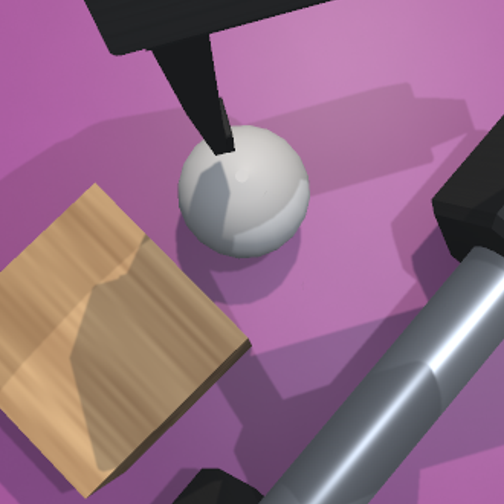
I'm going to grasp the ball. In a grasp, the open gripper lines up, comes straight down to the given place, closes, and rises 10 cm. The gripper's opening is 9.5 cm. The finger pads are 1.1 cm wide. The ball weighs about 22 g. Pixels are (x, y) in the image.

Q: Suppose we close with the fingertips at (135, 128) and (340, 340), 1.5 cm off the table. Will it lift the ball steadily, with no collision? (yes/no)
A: yes
